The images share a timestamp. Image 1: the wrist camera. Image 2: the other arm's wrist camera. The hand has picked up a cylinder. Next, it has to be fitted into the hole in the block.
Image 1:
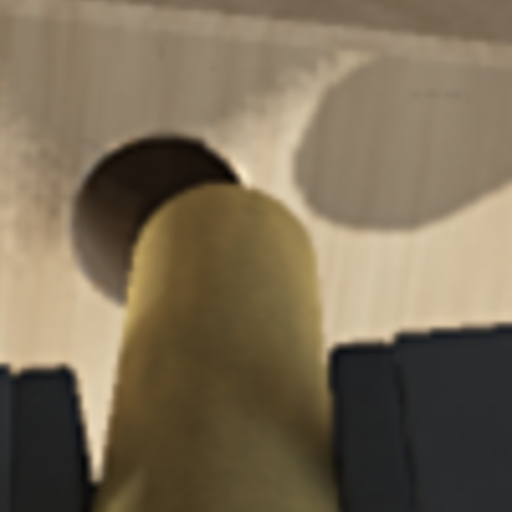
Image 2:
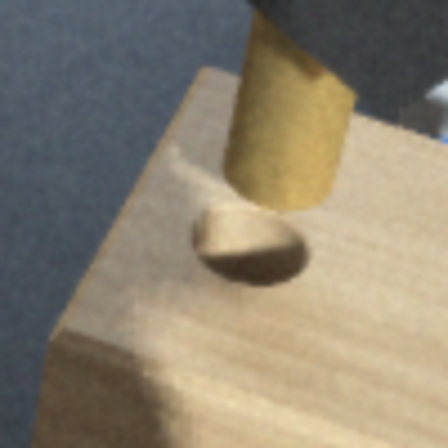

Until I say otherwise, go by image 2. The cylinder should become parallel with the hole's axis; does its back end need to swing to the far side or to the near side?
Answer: Far side

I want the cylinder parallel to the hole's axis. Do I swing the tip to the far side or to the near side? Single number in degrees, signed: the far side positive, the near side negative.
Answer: -2.2

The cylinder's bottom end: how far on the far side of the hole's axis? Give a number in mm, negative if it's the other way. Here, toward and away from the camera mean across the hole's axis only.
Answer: 3.2

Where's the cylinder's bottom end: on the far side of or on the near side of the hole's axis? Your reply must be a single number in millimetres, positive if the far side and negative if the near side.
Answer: 3.2

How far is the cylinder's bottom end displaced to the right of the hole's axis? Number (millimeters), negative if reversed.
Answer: 1.0
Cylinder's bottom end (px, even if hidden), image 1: x=225, y=266
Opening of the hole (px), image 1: x=163, y=225
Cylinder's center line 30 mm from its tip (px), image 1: x=217, y=496
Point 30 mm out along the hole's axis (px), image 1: x=164, y=431
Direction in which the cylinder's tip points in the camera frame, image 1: [0.06, -0.34, 0.94]
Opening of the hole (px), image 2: x=250, y=244
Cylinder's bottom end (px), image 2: x=275, y=181
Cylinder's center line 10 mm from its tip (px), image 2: x=295, y=94
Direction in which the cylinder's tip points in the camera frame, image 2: [-0.06, 0.76, 0.65]
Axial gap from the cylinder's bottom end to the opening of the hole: 4.8 mm
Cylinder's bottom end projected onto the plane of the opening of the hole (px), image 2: x=266, y=222
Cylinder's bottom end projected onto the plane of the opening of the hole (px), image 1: x=223, y=239
